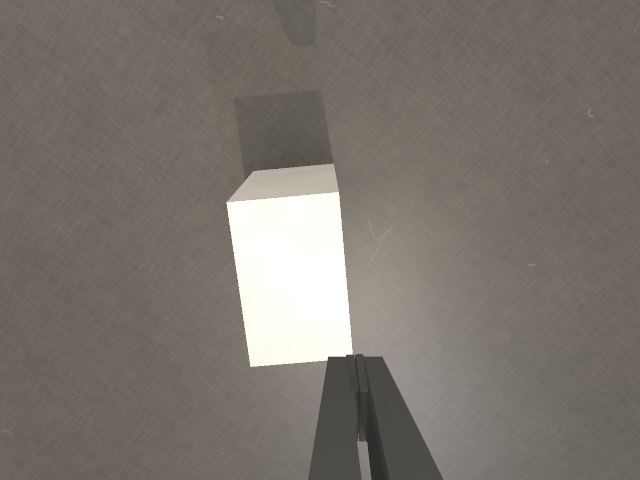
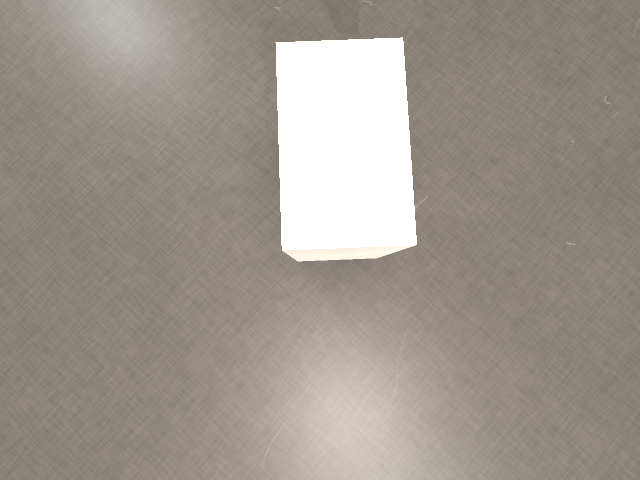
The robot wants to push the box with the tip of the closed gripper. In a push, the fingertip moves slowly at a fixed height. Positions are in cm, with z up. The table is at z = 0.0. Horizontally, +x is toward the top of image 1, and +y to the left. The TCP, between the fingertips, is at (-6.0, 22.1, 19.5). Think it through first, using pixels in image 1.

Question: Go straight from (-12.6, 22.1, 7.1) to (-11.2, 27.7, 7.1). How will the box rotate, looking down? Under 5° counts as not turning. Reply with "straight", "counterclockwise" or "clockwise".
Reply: Center of mass: (297, 253)
Path: (337, 362) to (222, 336)
Looking along the push, its line passes 4.2 cm left of the center of mass.
Pushing on the left turns it clockwise.
Answer: clockwise
